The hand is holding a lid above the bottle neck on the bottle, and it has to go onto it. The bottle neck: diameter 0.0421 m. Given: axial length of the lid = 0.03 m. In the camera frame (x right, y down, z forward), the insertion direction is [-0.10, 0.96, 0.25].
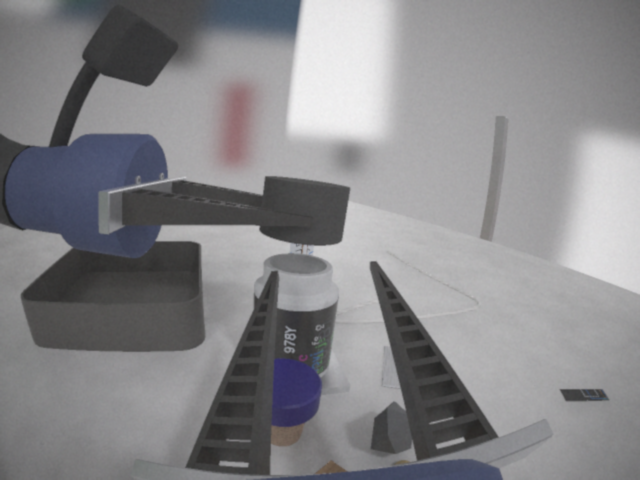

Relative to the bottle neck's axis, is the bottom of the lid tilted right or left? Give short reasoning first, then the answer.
Bottom at [300, 233]
30 mm back along its center line: [307, 182]
If it were straight, that would be at [305, 181]
The difference has a component of 2.5 px right
At about 1.79 px/mm, that's 2.5 / 1.79 = 1.4 mm
Its top leans asin(1.4 / 30) = 3° that way, so its bottom points left
Answer: Left

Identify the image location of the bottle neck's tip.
[298, 263]

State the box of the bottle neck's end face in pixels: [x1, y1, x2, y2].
[265, 253, 331, 275]

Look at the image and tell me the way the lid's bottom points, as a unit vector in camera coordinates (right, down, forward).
[-0.14, 0.96, 0.23]

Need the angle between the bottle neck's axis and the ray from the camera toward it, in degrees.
71°

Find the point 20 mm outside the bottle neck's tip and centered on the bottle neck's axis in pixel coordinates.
[301, 231]

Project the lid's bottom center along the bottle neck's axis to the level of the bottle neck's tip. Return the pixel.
[298, 264]
